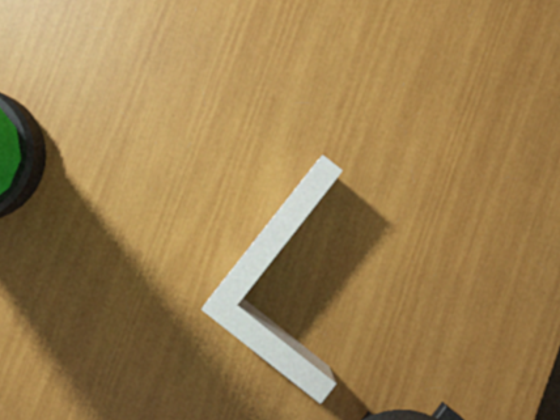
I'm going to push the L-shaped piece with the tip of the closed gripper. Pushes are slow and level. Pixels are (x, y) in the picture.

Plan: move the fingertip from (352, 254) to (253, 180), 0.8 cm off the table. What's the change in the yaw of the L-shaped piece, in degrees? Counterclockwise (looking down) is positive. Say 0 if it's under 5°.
34
